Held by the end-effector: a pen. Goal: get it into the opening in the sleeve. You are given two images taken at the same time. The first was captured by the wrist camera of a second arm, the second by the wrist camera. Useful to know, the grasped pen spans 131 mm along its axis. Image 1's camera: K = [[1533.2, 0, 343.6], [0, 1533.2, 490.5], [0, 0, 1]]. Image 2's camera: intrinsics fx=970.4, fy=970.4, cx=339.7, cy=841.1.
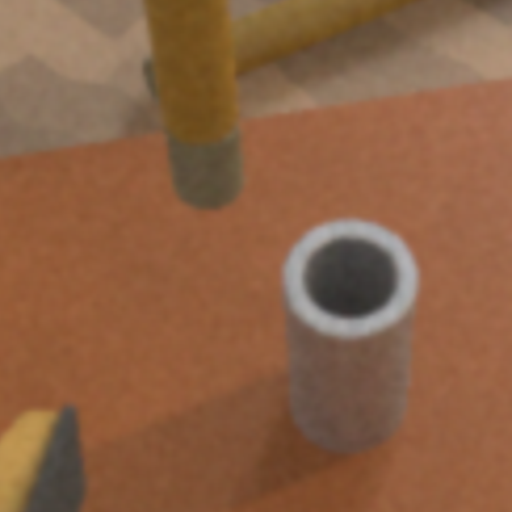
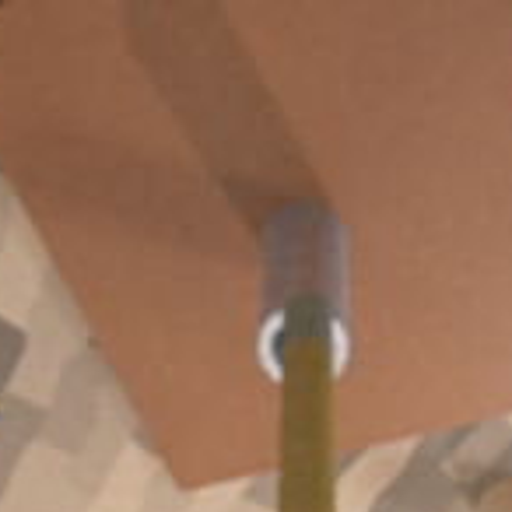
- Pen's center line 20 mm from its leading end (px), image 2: x=307, y=391
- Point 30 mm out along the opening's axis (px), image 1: x=352, y=129

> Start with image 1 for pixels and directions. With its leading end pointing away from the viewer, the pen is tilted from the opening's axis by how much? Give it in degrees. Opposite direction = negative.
-1
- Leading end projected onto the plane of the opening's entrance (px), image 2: x=309, y=260
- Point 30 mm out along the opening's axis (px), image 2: x=297, y=461
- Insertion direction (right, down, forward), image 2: [0.01, -0.88, 0.48]
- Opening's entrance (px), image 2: x=302, y=350

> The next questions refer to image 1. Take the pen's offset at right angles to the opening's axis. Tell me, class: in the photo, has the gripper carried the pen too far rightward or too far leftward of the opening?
It has carried it too far leftward.

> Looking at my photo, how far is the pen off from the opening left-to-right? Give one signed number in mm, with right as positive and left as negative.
-16.2 mm

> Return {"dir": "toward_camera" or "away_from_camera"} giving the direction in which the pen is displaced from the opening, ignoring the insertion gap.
{"dir": "away_from_camera"}

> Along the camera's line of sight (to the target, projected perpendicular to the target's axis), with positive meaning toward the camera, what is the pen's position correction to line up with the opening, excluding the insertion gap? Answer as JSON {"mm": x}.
{"mm": 4.6}
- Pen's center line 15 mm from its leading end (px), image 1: x=199, y=103
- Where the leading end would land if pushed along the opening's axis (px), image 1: x=218, y=252
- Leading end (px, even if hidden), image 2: x=308, y=312
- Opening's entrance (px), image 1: x=350, y=276
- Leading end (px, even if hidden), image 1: x=209, y=185
